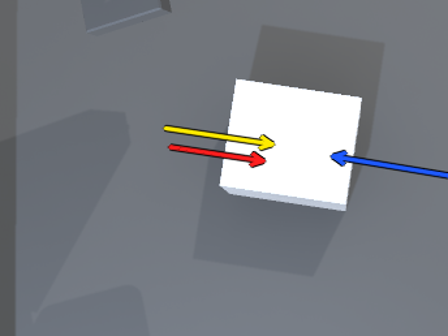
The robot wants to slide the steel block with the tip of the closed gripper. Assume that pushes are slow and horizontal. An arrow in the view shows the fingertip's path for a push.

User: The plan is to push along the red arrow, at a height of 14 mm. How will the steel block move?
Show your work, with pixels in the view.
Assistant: The push goes from (170, 147) to (262, 160).
In the view, it goes mostly right.
The center of mass is at (293, 147).
The push's line passes below the center of mass.
Pushing right, below the center of mass, turns it counterclockwise.
Answer: It slides, and turns counterclockwise by about 20° (seen from above).
